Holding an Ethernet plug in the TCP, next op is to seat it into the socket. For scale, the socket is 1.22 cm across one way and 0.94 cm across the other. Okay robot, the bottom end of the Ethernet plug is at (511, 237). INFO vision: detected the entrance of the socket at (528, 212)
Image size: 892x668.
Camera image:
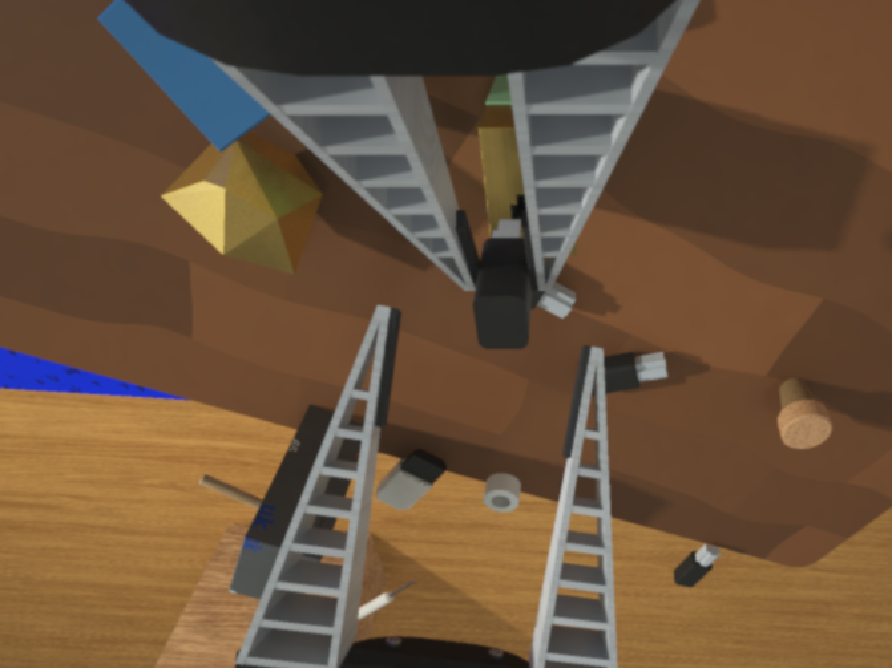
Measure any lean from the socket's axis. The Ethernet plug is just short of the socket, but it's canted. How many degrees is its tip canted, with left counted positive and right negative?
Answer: +2.9°
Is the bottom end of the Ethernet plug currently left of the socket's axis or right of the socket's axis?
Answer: Left
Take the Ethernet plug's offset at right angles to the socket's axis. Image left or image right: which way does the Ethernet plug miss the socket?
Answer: Image left
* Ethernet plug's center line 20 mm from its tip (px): (507, 272)
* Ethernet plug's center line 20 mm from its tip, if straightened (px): (503, 271)
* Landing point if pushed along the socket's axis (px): (518, 208)
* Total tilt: 2.9°
